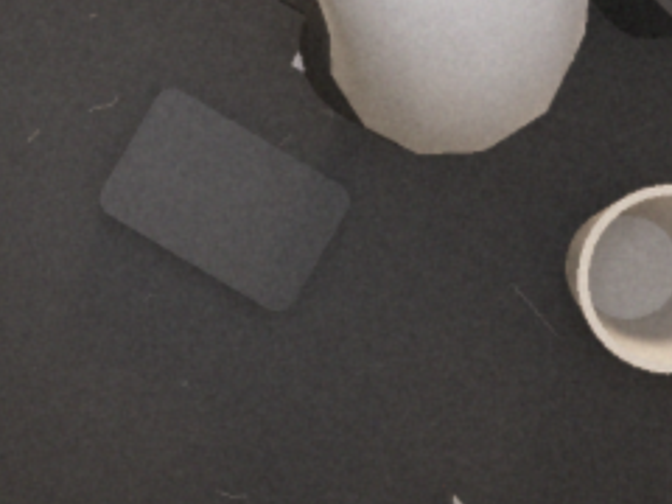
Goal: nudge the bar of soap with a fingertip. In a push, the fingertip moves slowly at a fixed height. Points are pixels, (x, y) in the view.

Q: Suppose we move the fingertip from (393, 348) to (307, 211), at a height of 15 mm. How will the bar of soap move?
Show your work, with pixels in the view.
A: In the view, it goes mostly up.
The center of mass is at (223, 198).
The push's line passes right of the center of mass.
Pushing up, right of the center of mass, turns it counterclockwise.
Answer: It slides, and turns counterclockwise by about 10° (seen from above).
